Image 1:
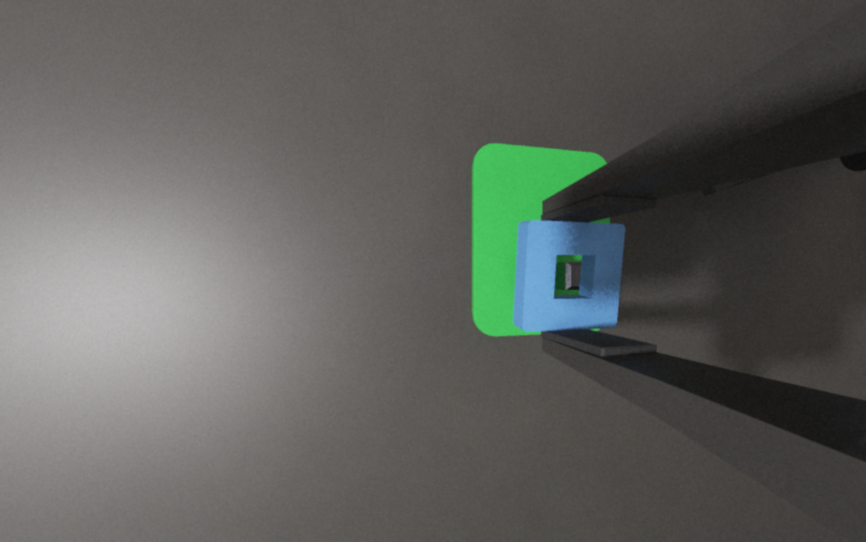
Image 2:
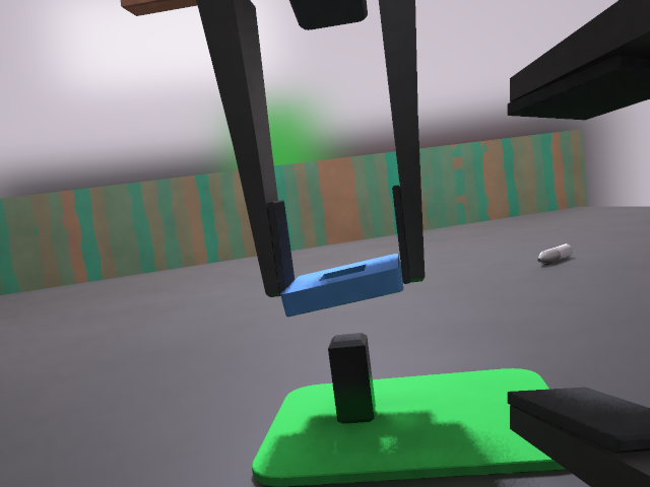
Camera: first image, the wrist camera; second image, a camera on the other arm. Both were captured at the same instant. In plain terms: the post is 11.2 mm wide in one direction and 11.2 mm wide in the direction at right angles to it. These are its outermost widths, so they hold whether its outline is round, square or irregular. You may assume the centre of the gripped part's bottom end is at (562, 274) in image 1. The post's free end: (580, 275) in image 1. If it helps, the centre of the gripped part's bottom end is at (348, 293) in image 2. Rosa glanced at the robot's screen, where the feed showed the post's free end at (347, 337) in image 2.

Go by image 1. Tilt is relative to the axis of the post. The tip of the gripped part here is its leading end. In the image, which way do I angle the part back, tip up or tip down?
Tip down
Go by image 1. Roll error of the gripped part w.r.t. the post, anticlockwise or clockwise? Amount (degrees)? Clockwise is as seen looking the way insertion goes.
0 degrees
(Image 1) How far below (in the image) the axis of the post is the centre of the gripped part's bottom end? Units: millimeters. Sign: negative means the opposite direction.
-1
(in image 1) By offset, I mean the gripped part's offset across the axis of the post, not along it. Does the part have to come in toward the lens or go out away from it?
out
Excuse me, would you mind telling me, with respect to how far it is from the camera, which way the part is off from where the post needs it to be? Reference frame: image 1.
Too near the camera
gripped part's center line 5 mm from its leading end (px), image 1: (570, 276)
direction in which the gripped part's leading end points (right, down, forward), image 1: [-0.23, -0.12, 0.97]
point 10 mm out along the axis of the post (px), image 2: (343, 305)
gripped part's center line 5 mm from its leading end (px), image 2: (344, 278)
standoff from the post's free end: 11 mm
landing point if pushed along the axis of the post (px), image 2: (352, 325)
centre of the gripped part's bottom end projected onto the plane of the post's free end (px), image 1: (546, 274)
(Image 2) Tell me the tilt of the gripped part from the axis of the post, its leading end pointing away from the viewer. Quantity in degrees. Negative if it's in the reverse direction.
-1
